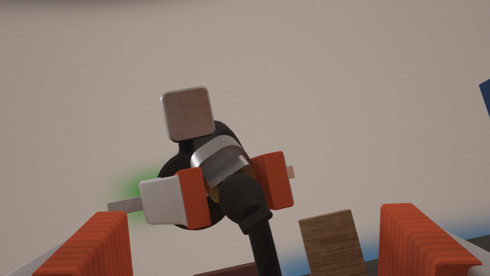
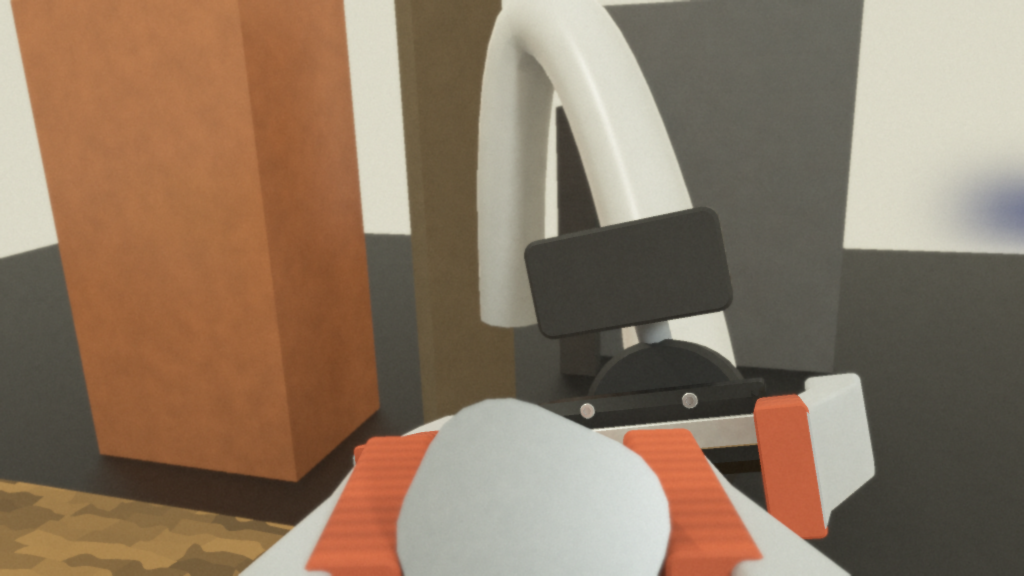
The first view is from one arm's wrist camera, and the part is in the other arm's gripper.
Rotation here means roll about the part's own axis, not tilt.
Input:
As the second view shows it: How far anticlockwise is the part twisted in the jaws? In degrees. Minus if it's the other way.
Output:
-26

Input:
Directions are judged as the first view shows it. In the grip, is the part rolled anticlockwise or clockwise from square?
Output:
Anticlockwise
